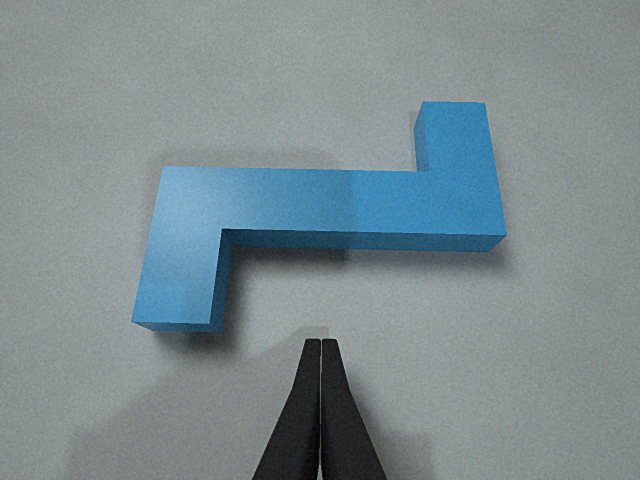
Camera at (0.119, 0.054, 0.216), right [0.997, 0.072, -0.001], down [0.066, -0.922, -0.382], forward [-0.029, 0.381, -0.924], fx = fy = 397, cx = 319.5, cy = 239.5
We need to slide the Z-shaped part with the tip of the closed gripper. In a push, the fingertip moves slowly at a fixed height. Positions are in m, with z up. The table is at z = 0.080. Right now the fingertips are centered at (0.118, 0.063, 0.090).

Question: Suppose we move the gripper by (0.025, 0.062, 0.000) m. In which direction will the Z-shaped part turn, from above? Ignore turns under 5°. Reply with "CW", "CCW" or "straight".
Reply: CCW
